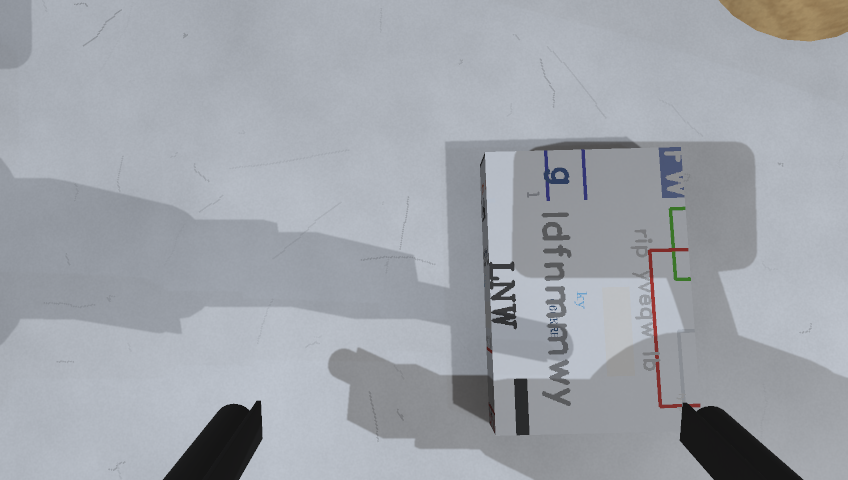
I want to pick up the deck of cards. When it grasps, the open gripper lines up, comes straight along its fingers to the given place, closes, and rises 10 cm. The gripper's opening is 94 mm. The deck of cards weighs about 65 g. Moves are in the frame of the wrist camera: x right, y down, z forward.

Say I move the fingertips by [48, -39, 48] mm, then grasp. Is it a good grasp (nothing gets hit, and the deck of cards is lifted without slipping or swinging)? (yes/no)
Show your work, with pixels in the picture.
Open fingertips: [462, 243] and [765, 244]
Their height above the table: 8 mm
Way in: clear.
The fingers overlap it by 10 mm from their tips.
Width at the pads: 58 mm
Once gripped, the pads press on it head-on.
Weight: about 65 g
Center of mass: [582, 288]
The pads can hold that.
Answer: yes

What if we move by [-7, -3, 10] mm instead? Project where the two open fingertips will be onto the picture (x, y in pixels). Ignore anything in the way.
[246, 392] and [633, 394]

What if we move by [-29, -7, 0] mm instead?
[131, 389] and [549, 391]

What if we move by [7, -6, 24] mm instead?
[314, 369] and [666, 370]
